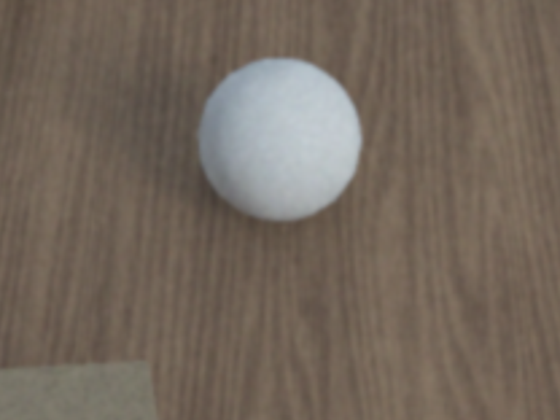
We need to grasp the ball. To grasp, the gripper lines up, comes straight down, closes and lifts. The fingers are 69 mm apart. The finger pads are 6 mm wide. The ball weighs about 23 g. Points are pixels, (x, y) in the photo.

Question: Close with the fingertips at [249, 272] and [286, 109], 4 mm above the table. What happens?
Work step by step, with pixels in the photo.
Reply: Way in: clear.
The fingers overlap it by 38 mm from their tips.
Width at the pads: 41 mm
Once gripped, the pads press on it head-on.
Weight: about 23 g
Center of mass: [279, 139], 2 mm horizontally from the middle of where it's gripped
The pads can hold that.
Answer: It's held firmly, and lifts cleanly.
